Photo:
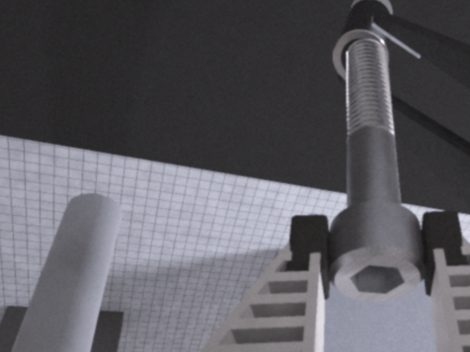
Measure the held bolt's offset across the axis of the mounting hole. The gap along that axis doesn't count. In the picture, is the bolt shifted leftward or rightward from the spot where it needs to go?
It's shifted rightward.
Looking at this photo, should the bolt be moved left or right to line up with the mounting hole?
It should be moved left.
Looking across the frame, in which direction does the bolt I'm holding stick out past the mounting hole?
To the right.
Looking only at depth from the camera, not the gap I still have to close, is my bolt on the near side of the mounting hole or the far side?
It's on the near side.
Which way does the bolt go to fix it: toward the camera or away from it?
Away from the camera, 3.3 mm.
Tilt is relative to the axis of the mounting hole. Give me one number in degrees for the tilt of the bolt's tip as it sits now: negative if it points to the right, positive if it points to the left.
+8.3°
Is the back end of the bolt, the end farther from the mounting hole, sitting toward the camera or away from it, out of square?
Away from it
